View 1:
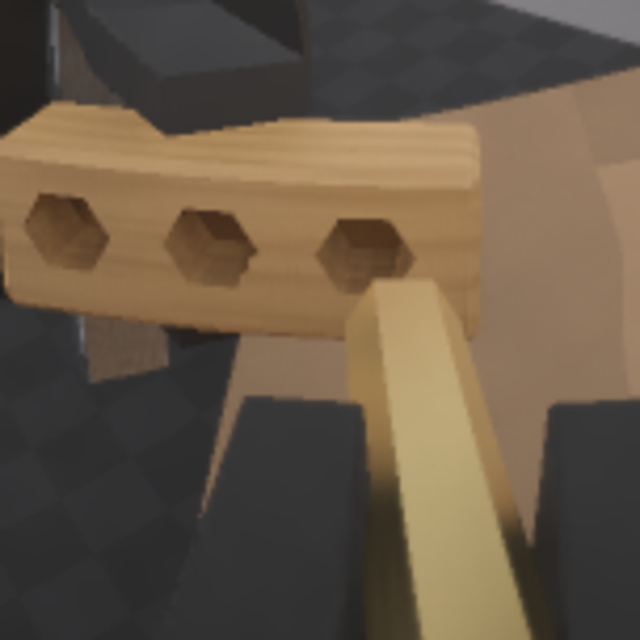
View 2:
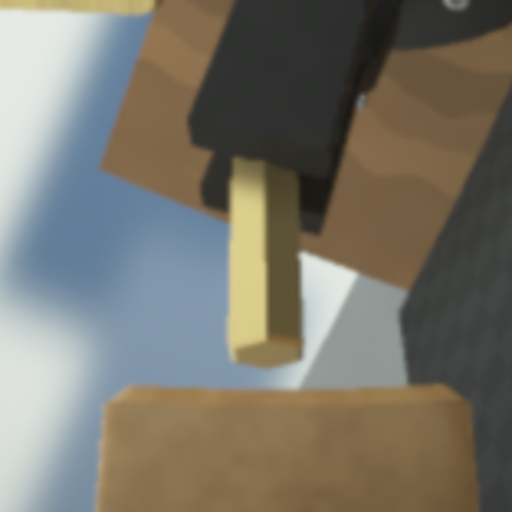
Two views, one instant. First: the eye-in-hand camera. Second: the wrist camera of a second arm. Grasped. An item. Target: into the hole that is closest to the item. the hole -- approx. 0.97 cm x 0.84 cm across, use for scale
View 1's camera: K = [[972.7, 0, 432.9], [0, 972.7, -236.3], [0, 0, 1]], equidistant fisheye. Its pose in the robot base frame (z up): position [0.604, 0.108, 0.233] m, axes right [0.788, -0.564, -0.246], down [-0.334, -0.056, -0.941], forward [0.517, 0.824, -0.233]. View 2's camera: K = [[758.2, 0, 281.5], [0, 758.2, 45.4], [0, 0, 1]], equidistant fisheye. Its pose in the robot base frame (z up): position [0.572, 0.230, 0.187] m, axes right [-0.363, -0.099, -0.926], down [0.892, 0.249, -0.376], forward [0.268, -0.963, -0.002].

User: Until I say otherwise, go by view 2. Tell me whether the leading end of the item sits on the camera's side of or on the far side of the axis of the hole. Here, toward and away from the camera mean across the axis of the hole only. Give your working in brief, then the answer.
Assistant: View 2: tip at (267, 355), hole at (277, 476)
View 1: tip at (402, 319), hole at (365, 258)
Let g be the gap along the axis, d the offset away from view 2's camera, and s the offset to the right in view 2
s ≈ -1.1 mm
In view 2 it looks 13.3 mm out along the axis: 0.99 g - 0.12 d = 13.3
In view 1 it looks 3.9 mm across the axis (right is positive): 0.98 d + 0.2 s = 3.9
Solving: g = 13.9 mm, d = 4.2 mm
Answer: far side
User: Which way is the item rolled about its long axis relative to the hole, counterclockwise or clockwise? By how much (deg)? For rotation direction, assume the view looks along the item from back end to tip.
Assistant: clockwise, 1°
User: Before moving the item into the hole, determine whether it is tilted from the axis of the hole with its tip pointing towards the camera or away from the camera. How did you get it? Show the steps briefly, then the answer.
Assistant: Tip at (267, 355)
20 mm back along its center line: (265, 206)
If it were straight, that would be at (268, 195)
The difference has a component of 10.0 px away from the camera
At about 3.84 px/mm, that's 10.0 / 3.84 = 2.6 mm
Its back end leans asin(2.6 / 20) = 7° that way, so its tip points towards the camera
Answer: towards
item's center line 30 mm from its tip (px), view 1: (446, 560)
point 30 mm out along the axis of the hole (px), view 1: (326, 441)
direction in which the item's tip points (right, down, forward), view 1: [-0.11, 0.07, 0.99]
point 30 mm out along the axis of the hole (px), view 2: (278, 207)
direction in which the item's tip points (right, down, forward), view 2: [0.02, 0.68, -0.73]
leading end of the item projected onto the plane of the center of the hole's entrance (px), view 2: (266, 481)
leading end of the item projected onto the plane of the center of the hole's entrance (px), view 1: (409, 248)
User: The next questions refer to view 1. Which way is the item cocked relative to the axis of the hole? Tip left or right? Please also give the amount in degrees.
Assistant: left, 7°
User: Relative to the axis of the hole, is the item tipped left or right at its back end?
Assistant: right
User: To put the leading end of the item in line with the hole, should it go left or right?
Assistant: left
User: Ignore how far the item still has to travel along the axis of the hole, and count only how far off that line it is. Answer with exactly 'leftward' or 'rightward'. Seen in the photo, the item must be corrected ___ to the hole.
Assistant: leftward
